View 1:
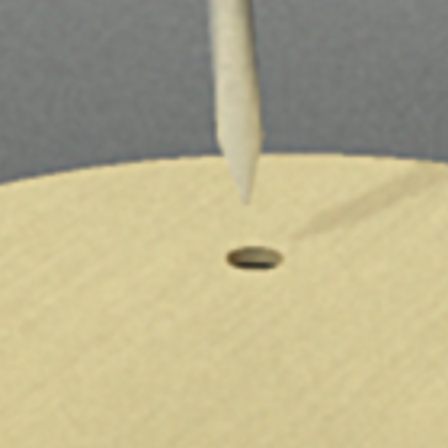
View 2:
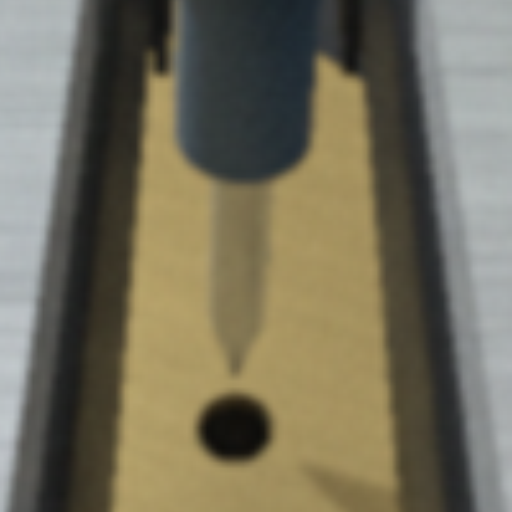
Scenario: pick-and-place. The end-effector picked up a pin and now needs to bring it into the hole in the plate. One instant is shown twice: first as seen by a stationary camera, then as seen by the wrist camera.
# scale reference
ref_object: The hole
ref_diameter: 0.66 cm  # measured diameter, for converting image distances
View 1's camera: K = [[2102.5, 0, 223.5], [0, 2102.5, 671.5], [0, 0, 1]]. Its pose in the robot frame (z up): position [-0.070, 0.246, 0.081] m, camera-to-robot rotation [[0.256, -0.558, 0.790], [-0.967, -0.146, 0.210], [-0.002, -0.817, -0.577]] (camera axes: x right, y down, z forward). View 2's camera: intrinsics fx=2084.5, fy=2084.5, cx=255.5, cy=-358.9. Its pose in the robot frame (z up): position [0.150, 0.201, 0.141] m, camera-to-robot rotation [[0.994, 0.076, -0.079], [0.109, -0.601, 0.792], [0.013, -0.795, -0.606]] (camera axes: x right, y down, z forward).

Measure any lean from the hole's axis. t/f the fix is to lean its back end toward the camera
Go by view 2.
true
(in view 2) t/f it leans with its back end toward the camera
false
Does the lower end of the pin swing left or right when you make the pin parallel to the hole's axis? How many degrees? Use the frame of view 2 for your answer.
Right, 1°
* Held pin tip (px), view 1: [246, 203]
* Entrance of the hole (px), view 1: [254, 258]
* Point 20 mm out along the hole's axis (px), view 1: [256, 80]
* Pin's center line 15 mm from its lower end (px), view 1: [234, 66]
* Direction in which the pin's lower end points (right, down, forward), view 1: [0.09, 0.83, 0.55]
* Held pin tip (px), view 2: [235, 373]
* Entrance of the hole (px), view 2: [235, 427]
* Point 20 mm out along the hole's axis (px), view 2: [236, 280]
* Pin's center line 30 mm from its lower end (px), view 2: [244, 104]
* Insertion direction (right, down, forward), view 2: [-0.01, 0.80, 0.61]
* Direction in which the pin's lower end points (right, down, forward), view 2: [-0.03, 0.85, 0.53]
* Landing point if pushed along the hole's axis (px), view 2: [234, 417]
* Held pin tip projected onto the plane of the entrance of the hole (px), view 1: [246, 258]
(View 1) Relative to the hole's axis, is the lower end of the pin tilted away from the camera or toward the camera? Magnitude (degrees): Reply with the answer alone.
Toward, 2°
